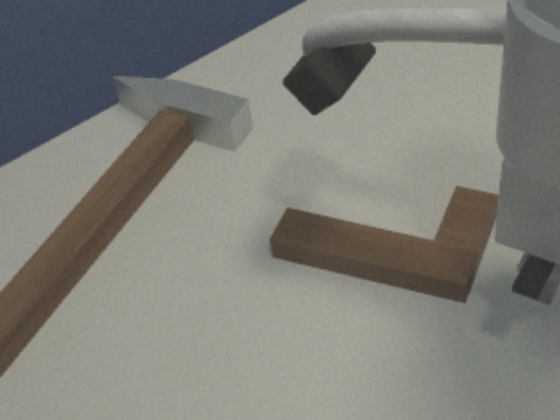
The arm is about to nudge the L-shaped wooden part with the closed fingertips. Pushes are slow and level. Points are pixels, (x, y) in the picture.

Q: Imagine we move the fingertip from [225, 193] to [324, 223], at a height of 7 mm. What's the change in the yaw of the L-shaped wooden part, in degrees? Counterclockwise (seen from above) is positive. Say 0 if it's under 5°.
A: 0
